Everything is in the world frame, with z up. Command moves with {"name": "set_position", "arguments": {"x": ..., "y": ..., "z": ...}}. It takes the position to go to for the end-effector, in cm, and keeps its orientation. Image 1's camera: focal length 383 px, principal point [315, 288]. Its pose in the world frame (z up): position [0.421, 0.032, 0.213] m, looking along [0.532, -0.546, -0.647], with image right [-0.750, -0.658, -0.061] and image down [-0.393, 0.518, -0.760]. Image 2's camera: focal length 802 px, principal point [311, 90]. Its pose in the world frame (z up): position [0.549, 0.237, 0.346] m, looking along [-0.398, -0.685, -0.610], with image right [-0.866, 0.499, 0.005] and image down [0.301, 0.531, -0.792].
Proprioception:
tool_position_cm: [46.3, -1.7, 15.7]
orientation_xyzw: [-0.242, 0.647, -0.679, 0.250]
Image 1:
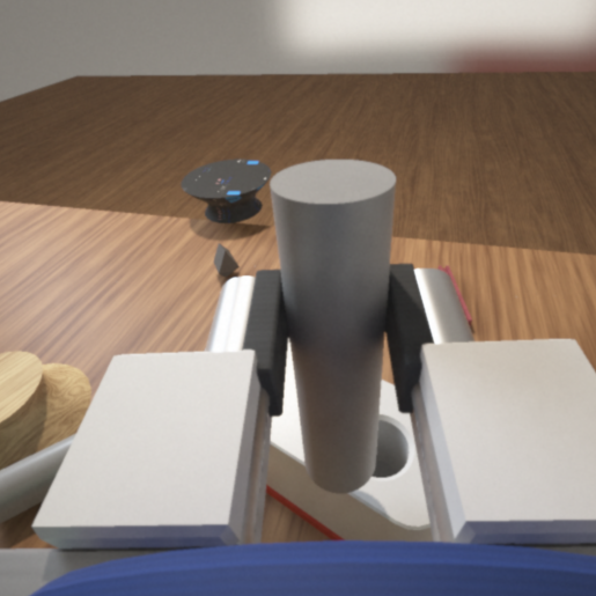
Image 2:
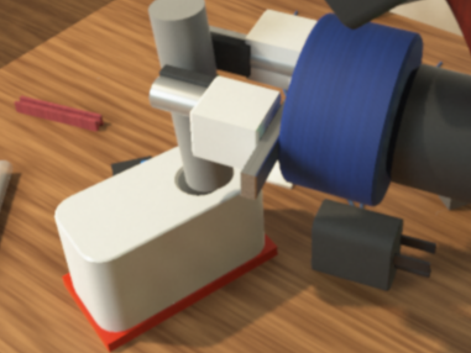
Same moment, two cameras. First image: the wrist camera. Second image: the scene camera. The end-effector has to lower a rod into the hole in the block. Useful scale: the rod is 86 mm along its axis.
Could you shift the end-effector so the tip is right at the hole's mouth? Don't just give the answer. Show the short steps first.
Now at [46.3, -1.7, 15.7]
Move by [-0.2, -1.9, -1.8]
x: 46.3 - 0.2 = 46.1
y: -1.7 - 1.9 = -3.6
z: 15.7 - 1.8 = 13.9
So: {"name": "set_position", "arguments": {"x": 46.1, "y": -3.6, "z": 13.9}}
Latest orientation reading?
[-0.242, 0.647, -0.679, 0.250]
